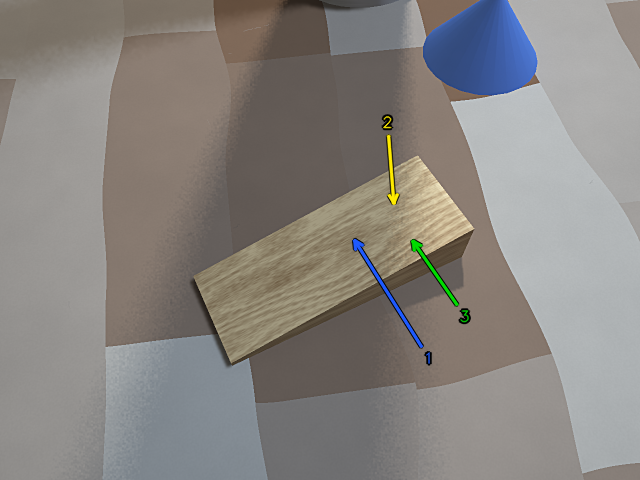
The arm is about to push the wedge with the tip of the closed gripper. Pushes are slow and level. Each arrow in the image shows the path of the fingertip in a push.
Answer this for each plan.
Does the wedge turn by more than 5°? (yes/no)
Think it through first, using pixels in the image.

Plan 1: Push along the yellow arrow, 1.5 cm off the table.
Center of mass: (359, 246)
Path: (388, 136) to (393, 202)
Looking along the push, its line passes 1.5 cm left of the center of mass.
Pushing on the left turns it clockwise.
Answer: yes
